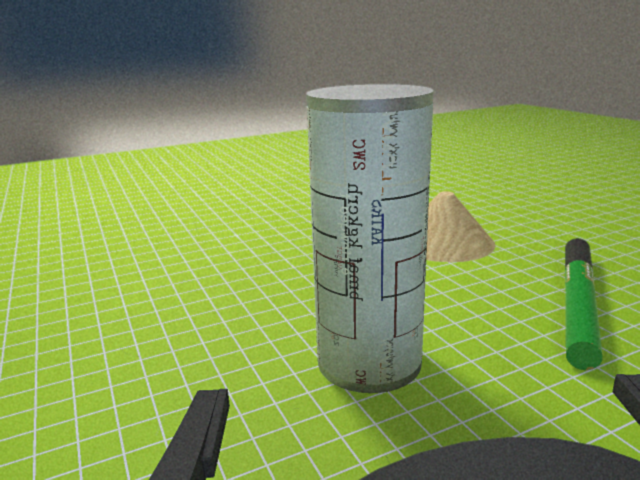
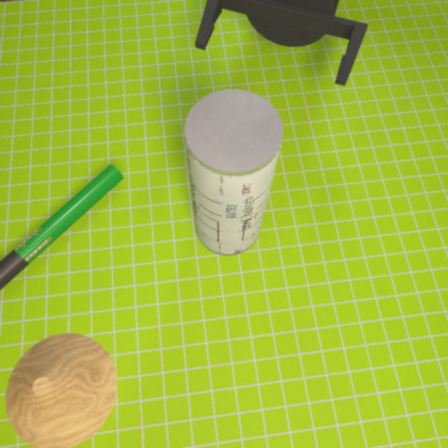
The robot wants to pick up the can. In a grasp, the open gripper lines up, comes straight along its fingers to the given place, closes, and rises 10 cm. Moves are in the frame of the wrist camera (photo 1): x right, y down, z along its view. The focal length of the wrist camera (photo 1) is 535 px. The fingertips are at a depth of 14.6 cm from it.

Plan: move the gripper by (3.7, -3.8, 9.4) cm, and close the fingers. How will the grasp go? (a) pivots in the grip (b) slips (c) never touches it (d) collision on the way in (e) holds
d
